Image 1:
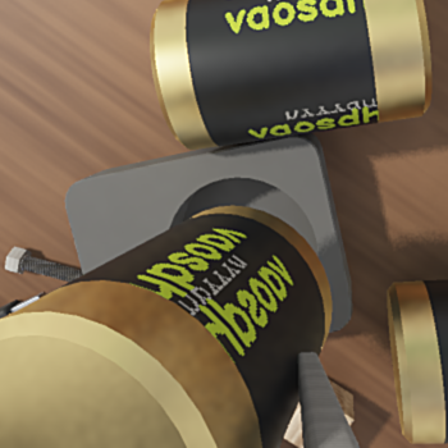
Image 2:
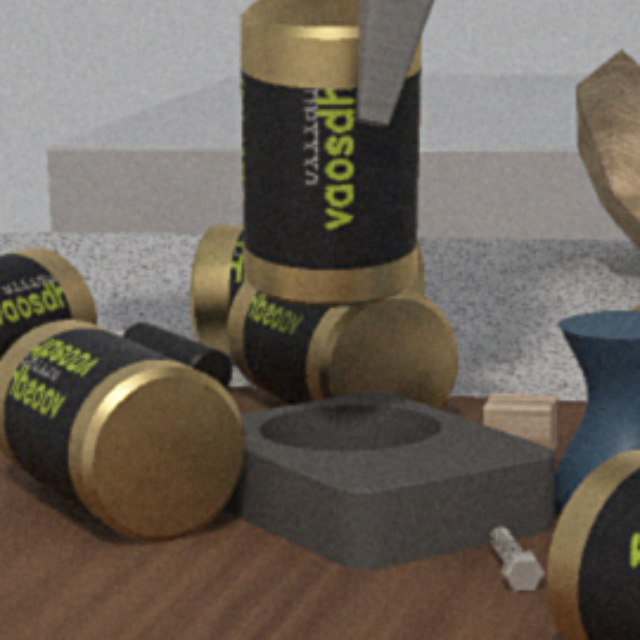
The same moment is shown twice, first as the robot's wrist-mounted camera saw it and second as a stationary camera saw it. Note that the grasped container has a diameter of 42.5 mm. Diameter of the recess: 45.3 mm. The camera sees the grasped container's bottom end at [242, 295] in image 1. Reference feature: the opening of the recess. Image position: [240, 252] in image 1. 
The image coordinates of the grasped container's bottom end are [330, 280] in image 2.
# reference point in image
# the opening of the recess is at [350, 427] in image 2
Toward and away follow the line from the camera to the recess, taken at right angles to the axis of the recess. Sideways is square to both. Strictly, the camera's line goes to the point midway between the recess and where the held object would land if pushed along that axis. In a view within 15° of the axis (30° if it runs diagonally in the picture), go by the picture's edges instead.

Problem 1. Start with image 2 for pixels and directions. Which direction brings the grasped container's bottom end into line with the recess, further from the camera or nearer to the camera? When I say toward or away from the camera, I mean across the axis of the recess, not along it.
Nearer
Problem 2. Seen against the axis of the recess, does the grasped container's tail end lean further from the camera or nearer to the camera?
Nearer
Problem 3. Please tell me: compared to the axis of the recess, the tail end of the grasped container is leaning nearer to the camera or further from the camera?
Nearer
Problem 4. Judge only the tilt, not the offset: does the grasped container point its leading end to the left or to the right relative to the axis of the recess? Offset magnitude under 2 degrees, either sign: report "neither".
neither
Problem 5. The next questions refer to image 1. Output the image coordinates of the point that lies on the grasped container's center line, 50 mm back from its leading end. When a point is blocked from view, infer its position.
[130, 414]
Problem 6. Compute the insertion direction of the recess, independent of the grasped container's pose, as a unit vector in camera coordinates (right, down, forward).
[0.14, -0.12, 0.98]
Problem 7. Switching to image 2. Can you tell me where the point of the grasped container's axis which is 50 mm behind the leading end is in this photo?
[331, 80]
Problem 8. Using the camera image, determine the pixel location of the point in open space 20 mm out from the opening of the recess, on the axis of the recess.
[348, 348]
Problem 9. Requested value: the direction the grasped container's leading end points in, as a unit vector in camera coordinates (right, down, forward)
[0.01, 0.90, 0.43]
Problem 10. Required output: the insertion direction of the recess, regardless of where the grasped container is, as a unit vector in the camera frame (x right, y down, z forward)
[0.03, 0.96, 0.28]
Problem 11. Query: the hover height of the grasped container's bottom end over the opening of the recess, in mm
36.2 mm
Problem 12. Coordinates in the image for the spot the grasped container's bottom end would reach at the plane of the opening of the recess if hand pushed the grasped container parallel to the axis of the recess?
[332, 422]
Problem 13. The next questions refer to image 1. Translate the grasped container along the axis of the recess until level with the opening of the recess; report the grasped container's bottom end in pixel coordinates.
[263, 246]
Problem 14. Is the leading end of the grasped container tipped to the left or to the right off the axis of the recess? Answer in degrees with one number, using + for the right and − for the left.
9.0
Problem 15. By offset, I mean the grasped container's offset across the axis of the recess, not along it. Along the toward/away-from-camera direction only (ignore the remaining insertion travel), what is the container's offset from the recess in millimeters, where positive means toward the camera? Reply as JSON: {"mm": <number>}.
{"mm": 4.8}
